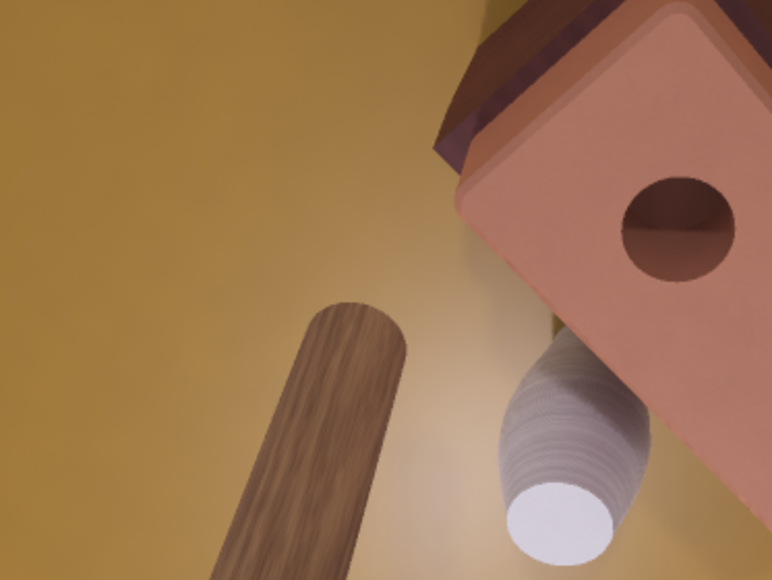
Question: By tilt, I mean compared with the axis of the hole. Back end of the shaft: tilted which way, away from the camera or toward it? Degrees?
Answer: Away from the camera, 5°

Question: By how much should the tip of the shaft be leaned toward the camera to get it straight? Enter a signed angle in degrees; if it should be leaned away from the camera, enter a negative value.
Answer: -5°

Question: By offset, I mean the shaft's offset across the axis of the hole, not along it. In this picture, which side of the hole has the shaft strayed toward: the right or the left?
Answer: It has strayed toward the left.

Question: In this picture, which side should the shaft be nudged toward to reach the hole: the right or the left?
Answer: It should be nudged toward the right.

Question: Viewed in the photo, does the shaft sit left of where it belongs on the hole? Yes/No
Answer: Yes

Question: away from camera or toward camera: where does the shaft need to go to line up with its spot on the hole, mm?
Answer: toward camera, 22.7 mm

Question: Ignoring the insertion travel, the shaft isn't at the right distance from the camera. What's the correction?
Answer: Bring it closer to the camera.
